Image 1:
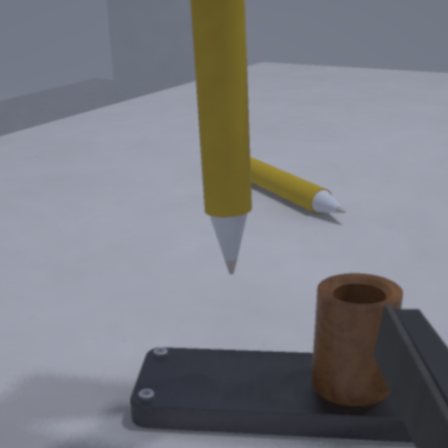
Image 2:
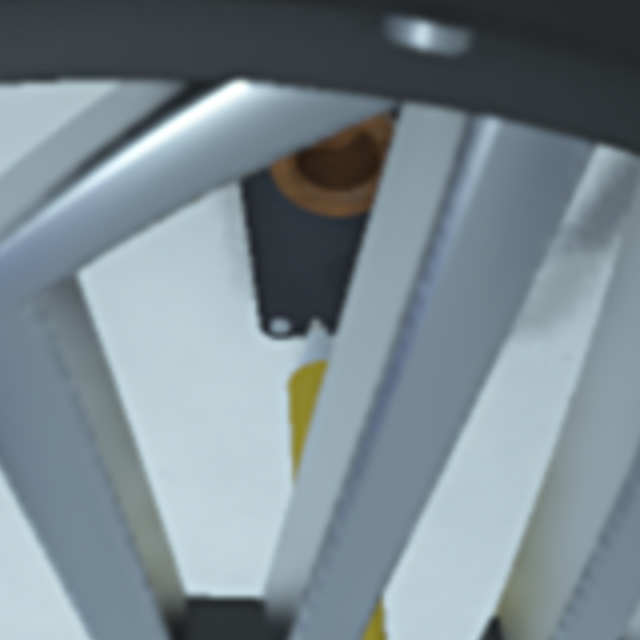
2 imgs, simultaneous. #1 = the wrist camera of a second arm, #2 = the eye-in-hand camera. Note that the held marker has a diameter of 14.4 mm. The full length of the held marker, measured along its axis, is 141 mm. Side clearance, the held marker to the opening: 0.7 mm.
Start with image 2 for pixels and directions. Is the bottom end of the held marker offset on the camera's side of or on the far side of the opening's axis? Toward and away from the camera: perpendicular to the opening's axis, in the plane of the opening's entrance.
Far side
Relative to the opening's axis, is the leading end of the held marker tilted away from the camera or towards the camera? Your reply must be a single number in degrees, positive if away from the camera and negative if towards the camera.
-2
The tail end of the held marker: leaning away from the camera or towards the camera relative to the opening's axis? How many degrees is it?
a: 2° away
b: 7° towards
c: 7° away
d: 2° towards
a
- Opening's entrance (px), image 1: (359, 290)
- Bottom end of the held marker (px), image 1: (231, 273)
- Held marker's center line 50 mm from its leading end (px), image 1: (223, 109)
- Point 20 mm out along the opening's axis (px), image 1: (365, 226)
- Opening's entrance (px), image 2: (339, 162)
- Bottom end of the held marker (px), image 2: (316, 322)
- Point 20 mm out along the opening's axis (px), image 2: (352, 210)
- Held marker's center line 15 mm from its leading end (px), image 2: (321, 367)
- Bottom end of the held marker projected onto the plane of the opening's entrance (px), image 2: (315, 318)
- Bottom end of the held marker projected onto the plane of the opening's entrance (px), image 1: (231, 278)
